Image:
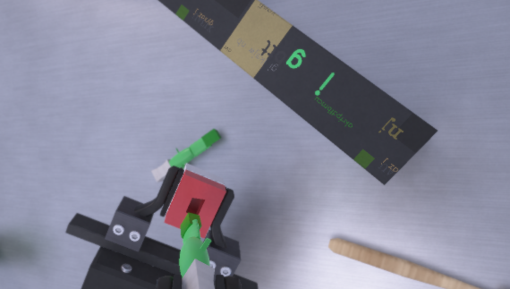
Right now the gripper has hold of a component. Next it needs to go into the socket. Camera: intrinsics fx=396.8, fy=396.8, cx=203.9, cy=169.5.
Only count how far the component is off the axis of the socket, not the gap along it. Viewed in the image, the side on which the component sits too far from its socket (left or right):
Left

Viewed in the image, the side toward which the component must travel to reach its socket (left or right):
Right

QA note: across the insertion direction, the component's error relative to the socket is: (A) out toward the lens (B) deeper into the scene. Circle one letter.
B

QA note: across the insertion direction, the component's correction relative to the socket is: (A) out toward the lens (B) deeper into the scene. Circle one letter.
A

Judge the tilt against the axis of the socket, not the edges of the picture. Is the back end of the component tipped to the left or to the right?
right

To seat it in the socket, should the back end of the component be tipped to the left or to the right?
left

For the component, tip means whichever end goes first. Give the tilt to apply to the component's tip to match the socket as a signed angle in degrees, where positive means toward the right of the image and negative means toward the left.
+4.0°

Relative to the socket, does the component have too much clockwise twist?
Yes.
